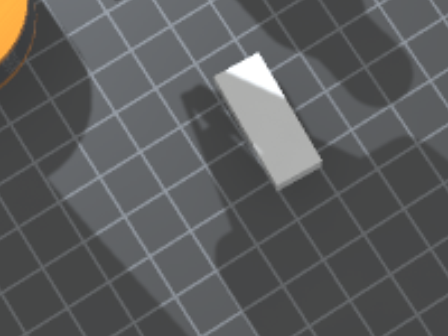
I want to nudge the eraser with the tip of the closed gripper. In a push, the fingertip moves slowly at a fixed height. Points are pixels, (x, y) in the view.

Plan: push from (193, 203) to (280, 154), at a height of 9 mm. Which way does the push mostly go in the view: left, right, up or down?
right

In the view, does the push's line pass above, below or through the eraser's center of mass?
Below it

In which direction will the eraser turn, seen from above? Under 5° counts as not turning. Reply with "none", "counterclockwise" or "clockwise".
counterclockwise
